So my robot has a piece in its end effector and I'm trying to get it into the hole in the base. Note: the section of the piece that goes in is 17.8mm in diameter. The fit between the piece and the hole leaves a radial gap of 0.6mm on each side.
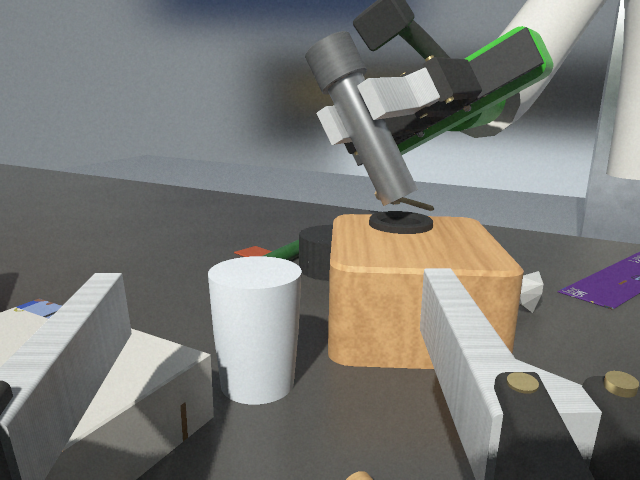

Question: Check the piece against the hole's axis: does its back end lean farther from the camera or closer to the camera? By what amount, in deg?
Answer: farther, 12°
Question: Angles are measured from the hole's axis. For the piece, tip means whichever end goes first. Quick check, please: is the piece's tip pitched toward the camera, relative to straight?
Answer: Yes
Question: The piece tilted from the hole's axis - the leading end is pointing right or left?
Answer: right
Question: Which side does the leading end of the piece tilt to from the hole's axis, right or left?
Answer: right
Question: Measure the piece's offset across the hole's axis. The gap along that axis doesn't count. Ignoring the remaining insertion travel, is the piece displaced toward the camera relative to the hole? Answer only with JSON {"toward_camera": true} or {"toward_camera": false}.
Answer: {"toward_camera": false}
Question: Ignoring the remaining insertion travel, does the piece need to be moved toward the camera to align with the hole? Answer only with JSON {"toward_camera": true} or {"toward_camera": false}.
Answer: {"toward_camera": true}
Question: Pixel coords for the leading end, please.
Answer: (400, 197)
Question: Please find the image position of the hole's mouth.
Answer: (401, 218)
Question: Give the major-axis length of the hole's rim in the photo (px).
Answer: 41 px
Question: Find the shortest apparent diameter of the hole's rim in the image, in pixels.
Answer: 10 px
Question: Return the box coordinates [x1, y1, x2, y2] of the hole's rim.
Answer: [380, 213, 421, 223]
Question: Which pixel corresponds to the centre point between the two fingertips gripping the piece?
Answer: (349, 112)
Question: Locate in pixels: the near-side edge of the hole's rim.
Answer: (400, 223)
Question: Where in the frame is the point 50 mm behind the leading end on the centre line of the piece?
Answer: (354, 101)
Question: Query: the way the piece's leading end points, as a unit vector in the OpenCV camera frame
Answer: [0.43, 0.90, 0.00]
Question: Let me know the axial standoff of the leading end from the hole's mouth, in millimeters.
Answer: 8.8 mm
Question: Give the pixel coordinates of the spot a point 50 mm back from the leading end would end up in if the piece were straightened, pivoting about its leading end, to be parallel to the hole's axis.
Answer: (407, 86)
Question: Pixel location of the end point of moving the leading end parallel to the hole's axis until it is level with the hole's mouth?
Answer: (399, 216)
